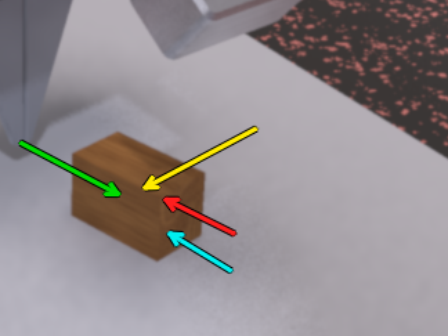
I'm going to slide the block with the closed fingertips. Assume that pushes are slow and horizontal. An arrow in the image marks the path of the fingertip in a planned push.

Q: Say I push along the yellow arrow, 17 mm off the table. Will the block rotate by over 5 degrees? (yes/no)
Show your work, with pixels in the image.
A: The push goes from (255, 128) to (145, 187).
In the image, it goes mostly left.
The center of mass is at (136, 194). Projected to the push's height, it's at (137, 179).
The push's line passes below the center of mass.
Pushing left, below the center of mass, turns it clockwise.
Answer: yes
